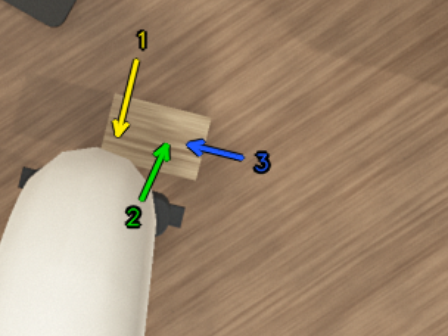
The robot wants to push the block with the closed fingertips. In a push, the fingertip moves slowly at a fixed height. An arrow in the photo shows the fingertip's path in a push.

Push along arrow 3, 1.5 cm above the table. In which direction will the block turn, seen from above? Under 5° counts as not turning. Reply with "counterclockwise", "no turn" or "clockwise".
no turn

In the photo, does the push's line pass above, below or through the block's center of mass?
Through it

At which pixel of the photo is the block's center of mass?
(155, 136)

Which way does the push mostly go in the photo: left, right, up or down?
left
